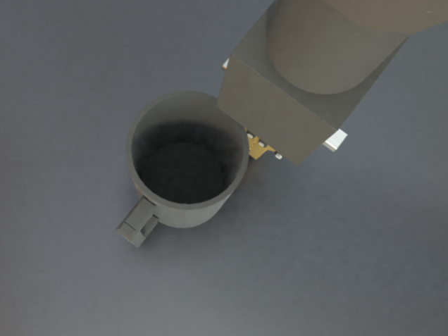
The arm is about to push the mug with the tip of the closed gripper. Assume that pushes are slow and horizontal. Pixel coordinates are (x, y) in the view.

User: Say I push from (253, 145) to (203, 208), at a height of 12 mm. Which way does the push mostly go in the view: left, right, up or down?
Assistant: down

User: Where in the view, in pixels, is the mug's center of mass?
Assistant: (178, 177)

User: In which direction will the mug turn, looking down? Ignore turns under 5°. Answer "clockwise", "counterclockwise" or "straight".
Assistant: clockwise
